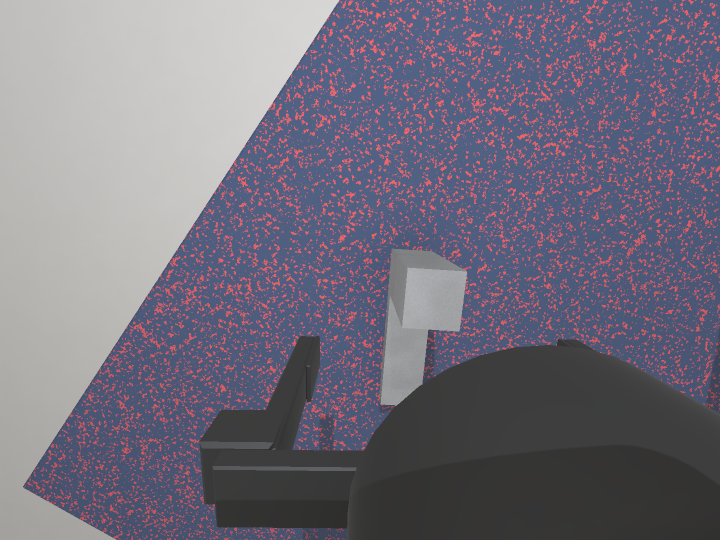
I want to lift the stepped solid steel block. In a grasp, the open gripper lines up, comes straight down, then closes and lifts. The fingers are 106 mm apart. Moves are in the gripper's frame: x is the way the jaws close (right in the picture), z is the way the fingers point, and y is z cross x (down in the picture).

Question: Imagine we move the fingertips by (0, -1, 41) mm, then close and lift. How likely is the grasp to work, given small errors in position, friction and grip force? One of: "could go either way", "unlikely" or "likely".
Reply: could go either way

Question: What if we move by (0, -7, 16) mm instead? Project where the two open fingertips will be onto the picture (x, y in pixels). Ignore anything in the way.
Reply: (323, 322) and (537, 325)

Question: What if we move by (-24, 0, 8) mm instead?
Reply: (271, 343) and (495, 345)
